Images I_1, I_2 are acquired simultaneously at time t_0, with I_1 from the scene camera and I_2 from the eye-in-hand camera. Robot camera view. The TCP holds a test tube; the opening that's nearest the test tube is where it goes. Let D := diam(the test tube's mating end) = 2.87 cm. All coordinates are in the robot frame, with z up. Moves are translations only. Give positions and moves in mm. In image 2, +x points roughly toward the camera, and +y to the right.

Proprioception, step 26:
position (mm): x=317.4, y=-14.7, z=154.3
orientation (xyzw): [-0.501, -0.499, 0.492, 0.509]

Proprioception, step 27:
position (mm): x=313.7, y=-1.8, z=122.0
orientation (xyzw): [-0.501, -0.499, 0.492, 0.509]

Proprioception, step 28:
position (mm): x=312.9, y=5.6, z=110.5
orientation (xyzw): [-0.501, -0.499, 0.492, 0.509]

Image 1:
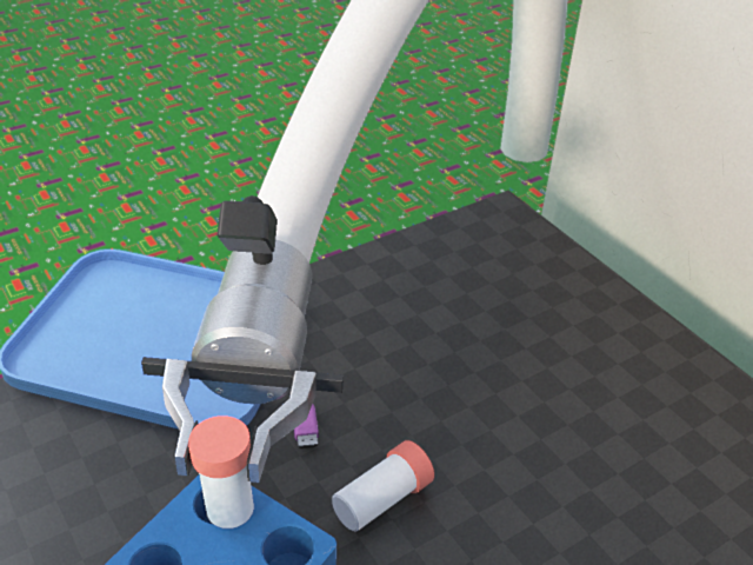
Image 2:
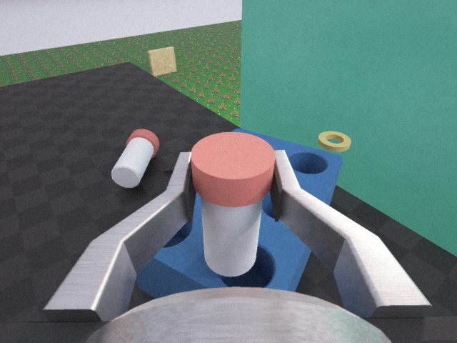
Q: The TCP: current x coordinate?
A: 312.9
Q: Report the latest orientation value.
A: [-0.501, -0.499, 0.492, 0.509]
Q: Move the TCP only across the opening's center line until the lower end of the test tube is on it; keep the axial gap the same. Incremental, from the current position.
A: x=5.7, y=8.4, z=0.0
